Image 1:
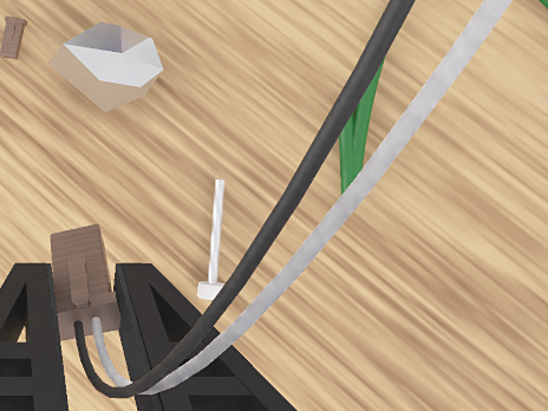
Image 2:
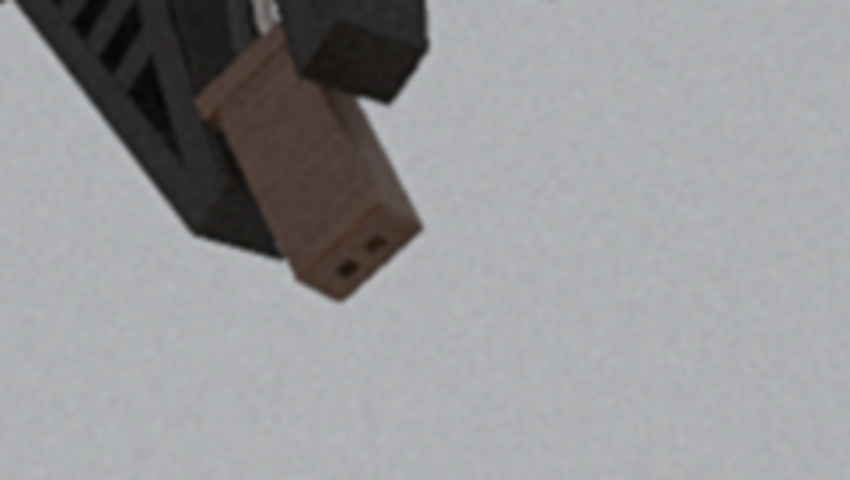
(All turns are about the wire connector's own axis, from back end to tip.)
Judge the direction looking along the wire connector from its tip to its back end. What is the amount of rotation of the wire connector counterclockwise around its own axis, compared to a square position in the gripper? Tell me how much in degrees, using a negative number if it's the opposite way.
-17
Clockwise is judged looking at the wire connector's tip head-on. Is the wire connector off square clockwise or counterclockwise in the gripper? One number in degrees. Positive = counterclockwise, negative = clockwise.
-17
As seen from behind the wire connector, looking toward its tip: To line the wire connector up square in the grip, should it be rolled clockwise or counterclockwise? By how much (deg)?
clockwise, 17°
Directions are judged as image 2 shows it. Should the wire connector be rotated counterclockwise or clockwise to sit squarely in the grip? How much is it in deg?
counterclockwise, 17°
